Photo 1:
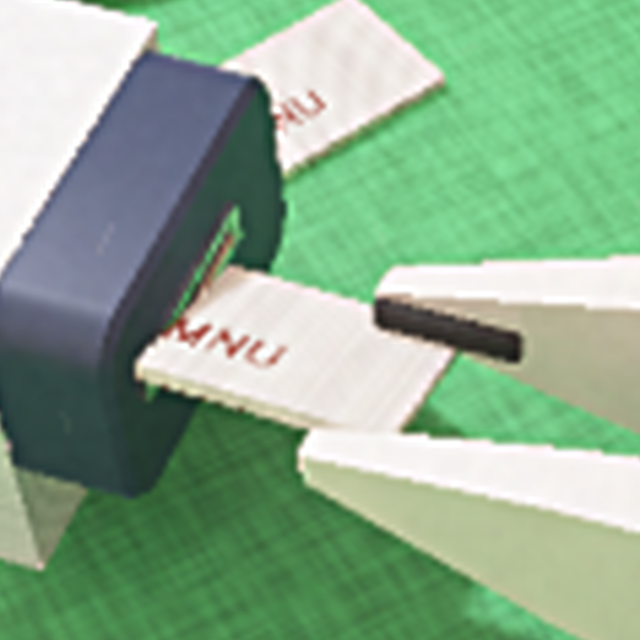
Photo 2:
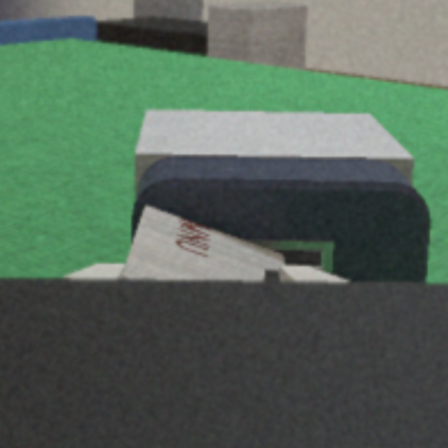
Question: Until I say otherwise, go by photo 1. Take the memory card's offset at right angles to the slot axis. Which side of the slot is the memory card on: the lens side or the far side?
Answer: the lens side
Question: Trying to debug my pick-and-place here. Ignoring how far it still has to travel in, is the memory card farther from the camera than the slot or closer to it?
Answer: Closer
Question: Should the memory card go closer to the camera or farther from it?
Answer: Farther
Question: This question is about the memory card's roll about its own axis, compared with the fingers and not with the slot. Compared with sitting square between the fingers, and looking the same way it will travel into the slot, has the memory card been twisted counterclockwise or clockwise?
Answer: clockwise
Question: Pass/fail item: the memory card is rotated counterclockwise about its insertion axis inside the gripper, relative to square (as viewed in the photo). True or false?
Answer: False
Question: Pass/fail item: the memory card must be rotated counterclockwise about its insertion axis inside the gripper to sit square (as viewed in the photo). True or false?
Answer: True
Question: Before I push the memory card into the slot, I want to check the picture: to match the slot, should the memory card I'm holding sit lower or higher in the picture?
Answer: higher
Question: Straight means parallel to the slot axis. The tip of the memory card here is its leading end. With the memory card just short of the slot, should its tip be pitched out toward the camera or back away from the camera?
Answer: Out toward the camera
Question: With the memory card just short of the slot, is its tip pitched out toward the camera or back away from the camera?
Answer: Back away from the camera
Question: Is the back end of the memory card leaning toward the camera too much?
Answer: Yes
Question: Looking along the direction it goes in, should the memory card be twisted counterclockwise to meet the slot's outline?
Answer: Yes.
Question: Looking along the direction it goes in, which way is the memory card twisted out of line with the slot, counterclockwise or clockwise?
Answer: It's twisted 19° clockwise out of line.
